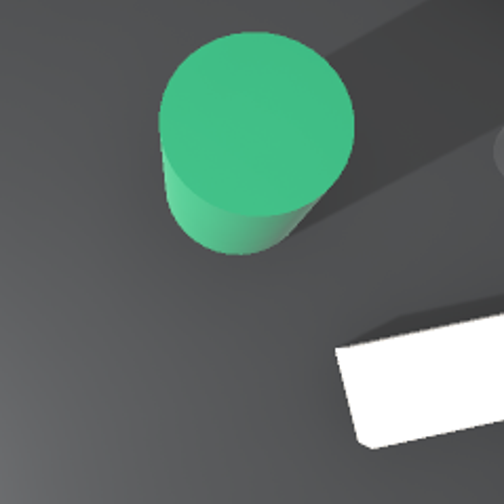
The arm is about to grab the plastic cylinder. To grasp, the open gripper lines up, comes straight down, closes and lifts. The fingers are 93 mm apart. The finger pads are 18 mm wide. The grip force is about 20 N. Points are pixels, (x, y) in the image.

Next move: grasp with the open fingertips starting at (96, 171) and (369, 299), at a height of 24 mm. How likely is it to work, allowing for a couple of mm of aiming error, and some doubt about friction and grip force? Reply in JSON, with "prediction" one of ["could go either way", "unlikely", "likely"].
{"prediction": "could go either way"}
